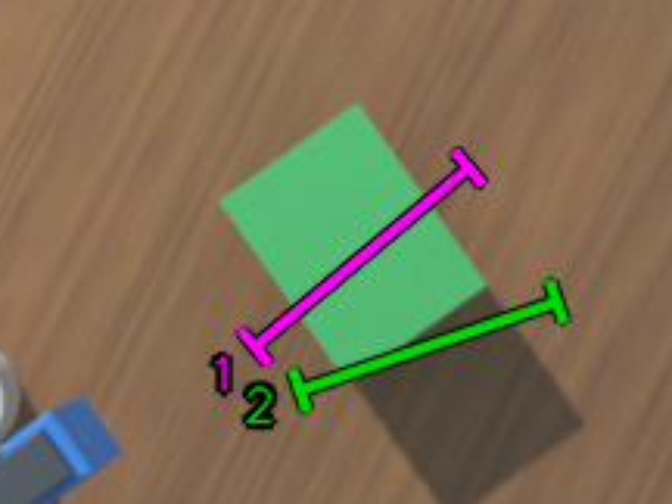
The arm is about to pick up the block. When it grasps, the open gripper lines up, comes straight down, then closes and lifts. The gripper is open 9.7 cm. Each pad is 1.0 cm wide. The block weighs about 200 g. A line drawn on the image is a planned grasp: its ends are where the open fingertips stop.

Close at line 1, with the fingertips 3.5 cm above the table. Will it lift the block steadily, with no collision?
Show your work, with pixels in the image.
Open fingertips: (254, 346) and (468, 167)
Way in: clear.
The fingers overlap it by 1.6 cm from their tips.
Width at the pads: 5.7 cm
Once gripped, the pads press on it about 5° from head-on.
Weight: about 200 g
Center of mass: (356, 242), 0.5 cm horizontally from the middle of where it's gripped
The pads can hold that.
Answer: Yes
